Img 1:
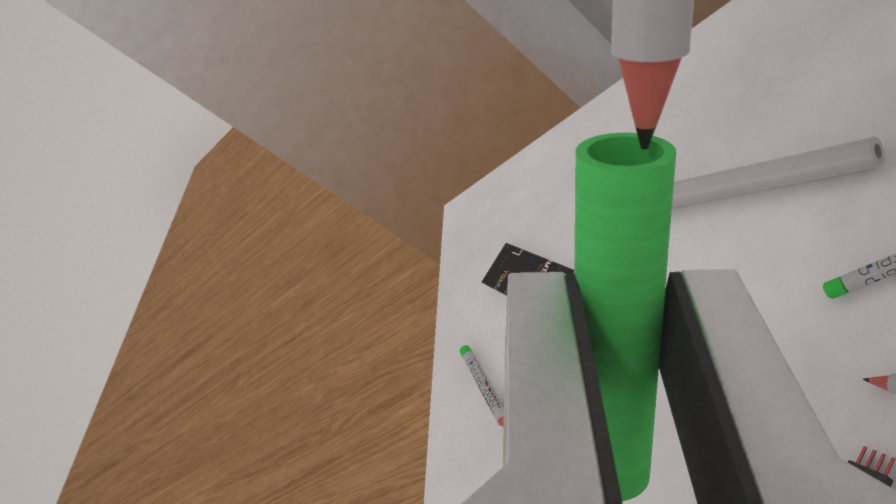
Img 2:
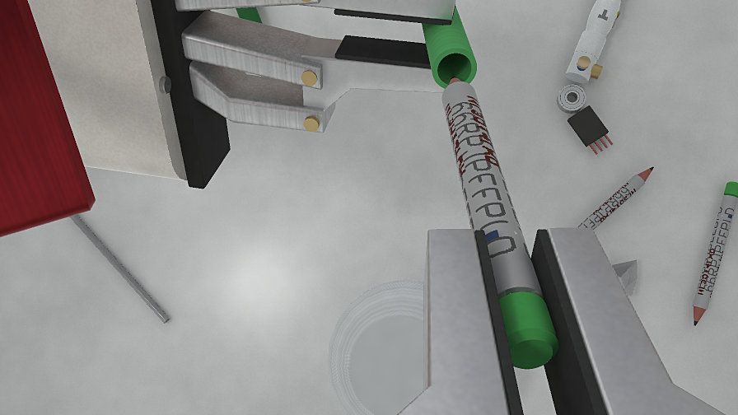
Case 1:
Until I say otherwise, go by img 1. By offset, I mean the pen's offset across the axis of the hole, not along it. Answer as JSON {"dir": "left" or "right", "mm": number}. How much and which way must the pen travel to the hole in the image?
{"dir": "left", "mm": 2.0}
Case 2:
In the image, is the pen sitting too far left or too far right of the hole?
Right
